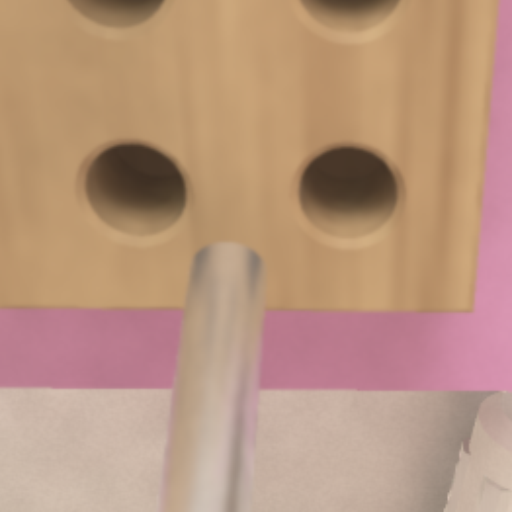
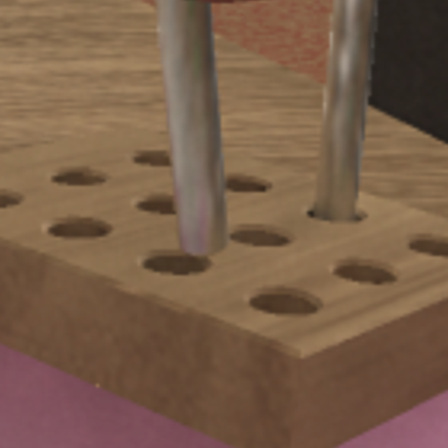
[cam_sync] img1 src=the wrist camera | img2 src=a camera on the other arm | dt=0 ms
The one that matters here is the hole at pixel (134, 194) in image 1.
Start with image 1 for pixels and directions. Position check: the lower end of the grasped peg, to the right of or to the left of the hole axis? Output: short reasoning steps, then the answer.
Tip at (229, 266), hole at (134, 194)
Gap along the axis ≈ 5.2 mm
Pushed straight in, it lands at (234, 238)
Its miss has a component of 107.6 px to the right
Scale that way ≈ 11.7 px/mm
Offset = 107.6 / 11.7 = 9.2 mm
Answer: right

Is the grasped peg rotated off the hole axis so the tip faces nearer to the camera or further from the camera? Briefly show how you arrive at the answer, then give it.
If it were straight, the grasped peg would be seen about 29° from end-on
It's seen about 41° from end-on
Its back end leans 41 - 29 = 12° further from the camera, so its tip points nearer to the camera
Answer: nearer

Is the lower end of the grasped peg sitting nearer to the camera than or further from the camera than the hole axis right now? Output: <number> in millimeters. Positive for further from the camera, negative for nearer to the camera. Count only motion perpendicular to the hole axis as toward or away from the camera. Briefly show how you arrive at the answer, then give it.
Image 1: tip at (229, 266), hole at (134, 194)
Image 2: tip at (204, 247), hole at (174, 261)
Let g be the gap along the axis, d the offset away from image 1's camera, and s the offset to the right in image 1
s ≈ 9.2 mm
In image 1 it looks 2.7 mm out along the axis: 0.45 g + 0.89 d - 0.09 s = 2.7
In image 2 it looks 2.0 mm out along the axis: 0.94 g - 0.17 d - 0.28 s = 2.0
Solving: g = 5.1 mm, d = 1.4 mm
Answer: 1.4

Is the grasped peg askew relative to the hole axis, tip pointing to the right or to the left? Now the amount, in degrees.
left, 4 deg
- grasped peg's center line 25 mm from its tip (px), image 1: (204, 502)
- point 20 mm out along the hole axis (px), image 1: (91, 312)
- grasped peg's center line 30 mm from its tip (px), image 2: (184, 25)
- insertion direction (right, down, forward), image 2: [-0.04, 0.87, 0.49]
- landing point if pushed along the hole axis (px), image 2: (201, 285)

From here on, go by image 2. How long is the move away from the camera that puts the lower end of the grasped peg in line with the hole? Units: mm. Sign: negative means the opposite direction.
8.5

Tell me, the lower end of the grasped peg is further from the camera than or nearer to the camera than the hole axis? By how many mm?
nearer, 8.5 mm

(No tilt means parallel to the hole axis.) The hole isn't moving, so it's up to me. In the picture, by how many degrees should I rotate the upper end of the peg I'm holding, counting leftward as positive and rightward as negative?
-8°

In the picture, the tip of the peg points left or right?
right
